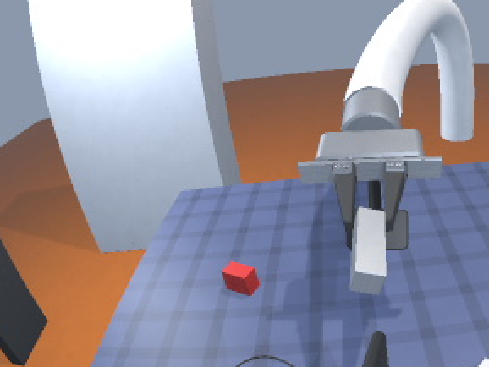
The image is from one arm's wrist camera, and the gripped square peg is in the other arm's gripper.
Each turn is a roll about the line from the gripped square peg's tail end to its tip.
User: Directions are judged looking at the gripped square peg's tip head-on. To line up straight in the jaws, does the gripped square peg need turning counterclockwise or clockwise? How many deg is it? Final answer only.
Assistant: Counterclockwise, 17°
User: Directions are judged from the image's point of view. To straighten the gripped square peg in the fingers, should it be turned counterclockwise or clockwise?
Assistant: Counterclockwise
